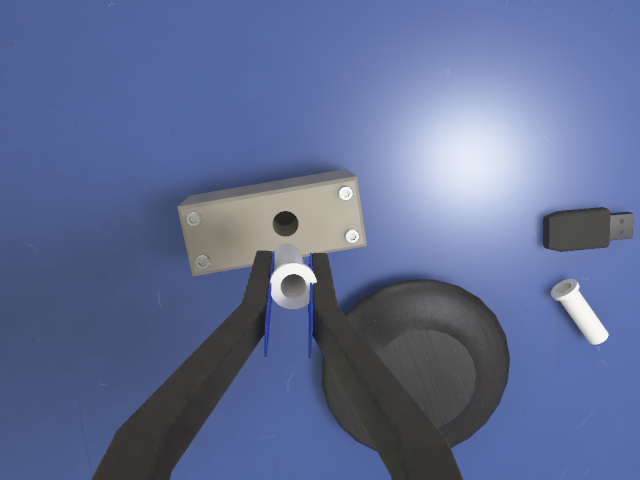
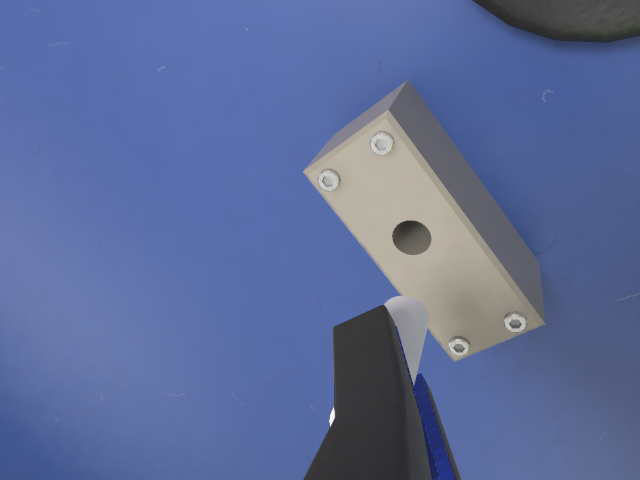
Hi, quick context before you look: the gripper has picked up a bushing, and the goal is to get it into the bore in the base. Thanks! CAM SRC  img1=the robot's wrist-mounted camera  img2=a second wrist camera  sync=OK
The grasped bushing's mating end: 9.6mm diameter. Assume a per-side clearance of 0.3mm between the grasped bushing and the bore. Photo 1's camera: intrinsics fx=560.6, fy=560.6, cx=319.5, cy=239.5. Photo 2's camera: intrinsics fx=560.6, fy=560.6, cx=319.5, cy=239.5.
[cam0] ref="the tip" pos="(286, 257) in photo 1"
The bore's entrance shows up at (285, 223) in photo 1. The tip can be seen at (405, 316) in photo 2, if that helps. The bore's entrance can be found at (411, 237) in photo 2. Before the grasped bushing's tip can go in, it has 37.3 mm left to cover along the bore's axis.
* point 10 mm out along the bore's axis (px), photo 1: (285, 228)
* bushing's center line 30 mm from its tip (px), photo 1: (292, 284)
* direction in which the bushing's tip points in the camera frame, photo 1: [-0.11, -0.21, 0.97]
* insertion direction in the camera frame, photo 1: [-0.07, -0.21, 0.98]
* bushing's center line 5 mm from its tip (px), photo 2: (400, 330)
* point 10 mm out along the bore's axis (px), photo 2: (405, 256)
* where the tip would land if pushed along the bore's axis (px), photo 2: (426, 232)
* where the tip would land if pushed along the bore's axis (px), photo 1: (285, 234)

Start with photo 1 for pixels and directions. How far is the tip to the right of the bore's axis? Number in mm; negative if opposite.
-0.2

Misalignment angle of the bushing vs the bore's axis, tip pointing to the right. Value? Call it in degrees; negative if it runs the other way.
-2

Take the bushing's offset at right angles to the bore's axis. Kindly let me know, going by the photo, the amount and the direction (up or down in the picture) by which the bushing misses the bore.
Down, 4.2 mm
